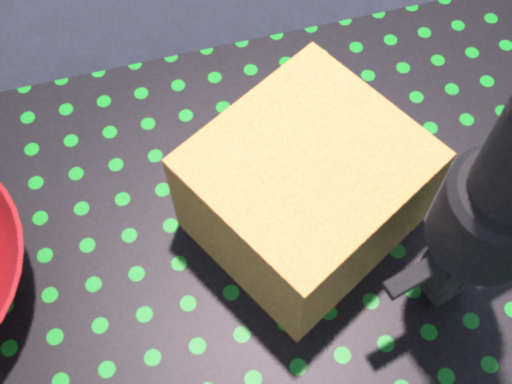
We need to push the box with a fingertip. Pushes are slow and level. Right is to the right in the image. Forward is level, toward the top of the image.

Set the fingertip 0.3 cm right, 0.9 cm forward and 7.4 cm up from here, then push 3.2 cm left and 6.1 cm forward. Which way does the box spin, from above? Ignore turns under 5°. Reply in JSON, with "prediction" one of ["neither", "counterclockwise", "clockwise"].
{"prediction": "counterclockwise"}
